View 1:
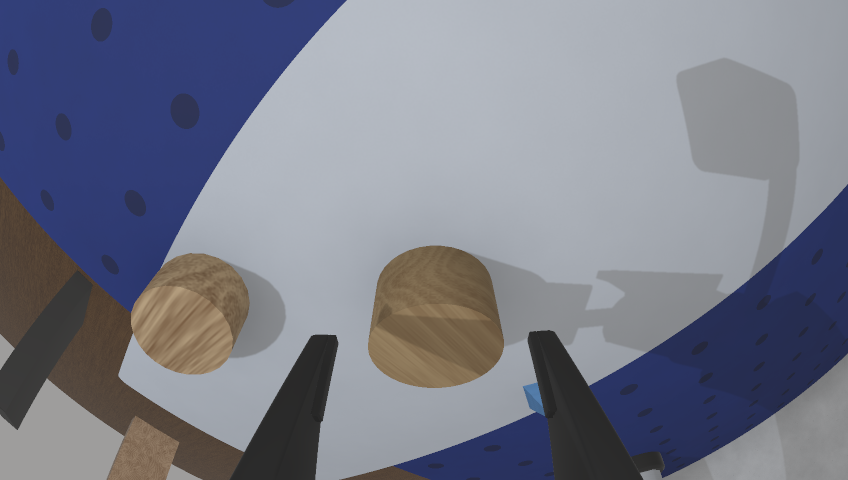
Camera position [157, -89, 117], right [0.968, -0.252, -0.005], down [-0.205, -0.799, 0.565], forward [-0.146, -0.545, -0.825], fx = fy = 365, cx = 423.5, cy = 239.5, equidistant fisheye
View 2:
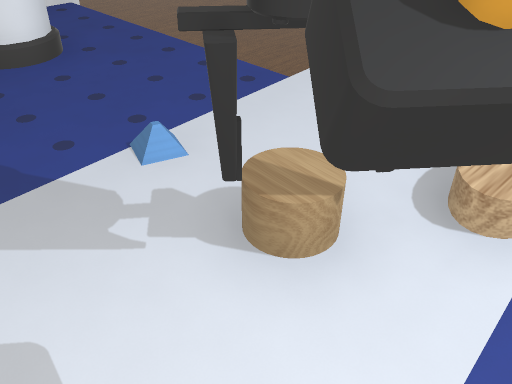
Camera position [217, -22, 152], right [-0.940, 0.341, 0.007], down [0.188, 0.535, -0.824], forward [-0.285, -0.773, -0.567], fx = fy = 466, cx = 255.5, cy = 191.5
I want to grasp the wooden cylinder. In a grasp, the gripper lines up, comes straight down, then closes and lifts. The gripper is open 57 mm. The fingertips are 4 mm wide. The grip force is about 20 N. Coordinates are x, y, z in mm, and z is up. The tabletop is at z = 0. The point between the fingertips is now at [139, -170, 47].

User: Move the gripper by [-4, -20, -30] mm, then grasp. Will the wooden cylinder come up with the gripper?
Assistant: Yes.

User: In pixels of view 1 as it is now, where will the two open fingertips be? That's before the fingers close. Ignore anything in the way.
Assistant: [363, 315] and [507, 312]

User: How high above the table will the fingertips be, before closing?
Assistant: 17 mm

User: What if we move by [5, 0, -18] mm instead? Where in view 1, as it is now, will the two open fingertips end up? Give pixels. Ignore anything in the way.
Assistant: [362, 295] and [533, 291]

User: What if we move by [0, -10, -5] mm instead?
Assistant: [353, 347] and [526, 343]
